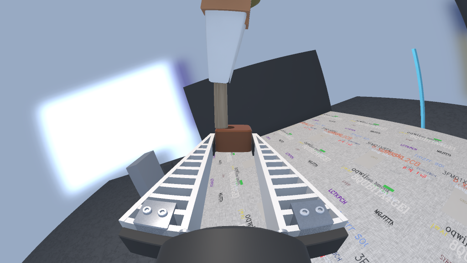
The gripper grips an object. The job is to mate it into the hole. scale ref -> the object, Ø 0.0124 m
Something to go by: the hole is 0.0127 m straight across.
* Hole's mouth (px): (228, 127)
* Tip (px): (221, 128)
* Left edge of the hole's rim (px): (221, 127)
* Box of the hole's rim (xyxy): [221, 125, 234, 128]
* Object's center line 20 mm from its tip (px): (220, 106)
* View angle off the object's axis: 85°
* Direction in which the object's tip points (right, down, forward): [0.02, 0.99, 0.11]
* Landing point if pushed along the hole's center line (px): (221, 129)
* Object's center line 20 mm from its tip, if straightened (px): (221, 106)

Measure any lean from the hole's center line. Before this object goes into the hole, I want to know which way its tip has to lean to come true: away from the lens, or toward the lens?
Away from the lens

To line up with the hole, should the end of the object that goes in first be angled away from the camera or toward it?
away

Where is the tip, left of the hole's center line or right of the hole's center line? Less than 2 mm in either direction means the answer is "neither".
Left

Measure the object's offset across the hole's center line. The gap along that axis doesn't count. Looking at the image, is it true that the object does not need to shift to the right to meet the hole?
No

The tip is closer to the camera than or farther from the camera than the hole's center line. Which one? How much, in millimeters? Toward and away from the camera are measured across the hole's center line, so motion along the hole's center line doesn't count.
Can't tell exactly from this view: probably between 21.0 mm closer and 2.0 mm closer. I'd look again from closer, or from another side.
